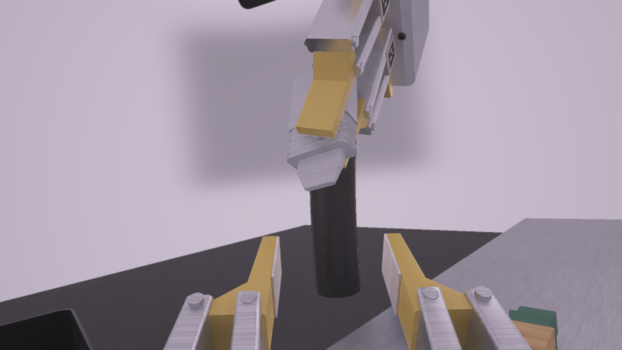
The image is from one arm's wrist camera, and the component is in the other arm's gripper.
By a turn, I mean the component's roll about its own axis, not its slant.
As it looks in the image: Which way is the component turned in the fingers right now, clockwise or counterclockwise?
Counterclockwise
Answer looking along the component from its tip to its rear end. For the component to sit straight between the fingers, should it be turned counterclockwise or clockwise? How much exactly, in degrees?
Clockwise, 17.9°
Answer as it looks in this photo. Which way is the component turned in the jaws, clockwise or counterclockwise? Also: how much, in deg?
Counterclockwise, 17.9°
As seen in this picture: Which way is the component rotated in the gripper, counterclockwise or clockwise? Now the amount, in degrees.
Counterclockwise, 17.9°
